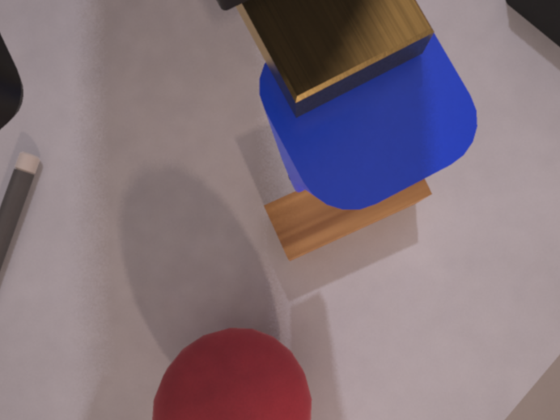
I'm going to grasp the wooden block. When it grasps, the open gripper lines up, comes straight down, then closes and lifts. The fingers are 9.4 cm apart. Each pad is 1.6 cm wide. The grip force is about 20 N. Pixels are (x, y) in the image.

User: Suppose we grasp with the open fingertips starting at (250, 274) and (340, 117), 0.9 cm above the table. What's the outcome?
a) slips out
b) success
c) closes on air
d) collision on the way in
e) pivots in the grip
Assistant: a
